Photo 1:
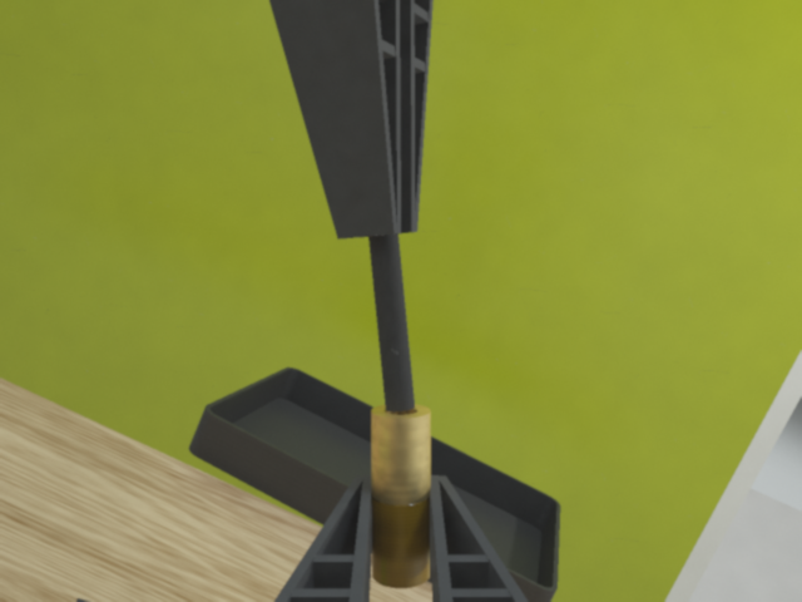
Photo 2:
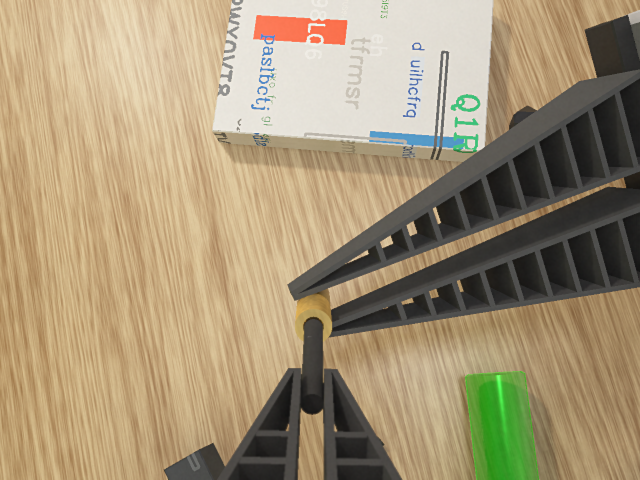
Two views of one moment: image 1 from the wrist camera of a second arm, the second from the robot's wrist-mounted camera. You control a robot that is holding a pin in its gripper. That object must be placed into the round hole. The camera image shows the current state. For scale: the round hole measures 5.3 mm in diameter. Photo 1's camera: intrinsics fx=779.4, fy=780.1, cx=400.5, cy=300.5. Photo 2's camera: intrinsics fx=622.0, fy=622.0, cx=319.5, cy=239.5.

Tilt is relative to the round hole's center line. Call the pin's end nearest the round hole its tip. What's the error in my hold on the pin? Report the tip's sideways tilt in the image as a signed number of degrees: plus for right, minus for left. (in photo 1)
5.5°

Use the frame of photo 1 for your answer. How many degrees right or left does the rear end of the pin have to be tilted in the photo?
5.5° right.

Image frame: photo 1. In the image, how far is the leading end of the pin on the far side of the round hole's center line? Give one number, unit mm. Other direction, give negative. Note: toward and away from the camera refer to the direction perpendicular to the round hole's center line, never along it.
0.0

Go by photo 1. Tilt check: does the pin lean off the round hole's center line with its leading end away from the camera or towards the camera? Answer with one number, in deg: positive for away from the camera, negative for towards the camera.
-2.3

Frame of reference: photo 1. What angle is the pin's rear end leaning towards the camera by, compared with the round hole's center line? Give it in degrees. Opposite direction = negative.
-2.3
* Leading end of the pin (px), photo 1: (400, 408)
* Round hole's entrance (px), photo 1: (401, 410)
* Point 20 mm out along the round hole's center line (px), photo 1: (401, 291)
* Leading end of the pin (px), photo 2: (313, 327)
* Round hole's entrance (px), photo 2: (313, 326)
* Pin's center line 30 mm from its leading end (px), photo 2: (312, 387)
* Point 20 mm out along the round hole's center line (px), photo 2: (313, 355)
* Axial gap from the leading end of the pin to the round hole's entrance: 0.4 mm
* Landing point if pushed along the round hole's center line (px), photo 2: (313, 327)
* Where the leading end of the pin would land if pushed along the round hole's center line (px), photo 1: (400, 410)
